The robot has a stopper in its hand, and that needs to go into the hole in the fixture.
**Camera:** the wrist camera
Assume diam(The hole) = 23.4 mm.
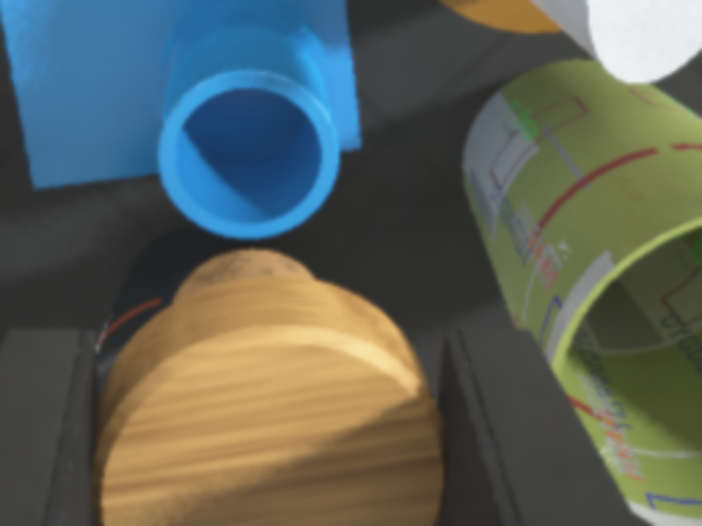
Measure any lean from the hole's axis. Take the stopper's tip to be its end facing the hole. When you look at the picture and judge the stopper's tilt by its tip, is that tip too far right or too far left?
The tip is too far left.
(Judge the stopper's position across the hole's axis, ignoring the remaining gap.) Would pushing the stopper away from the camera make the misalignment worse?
No
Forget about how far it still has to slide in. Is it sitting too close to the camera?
Yes
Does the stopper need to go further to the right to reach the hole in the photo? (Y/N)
Y
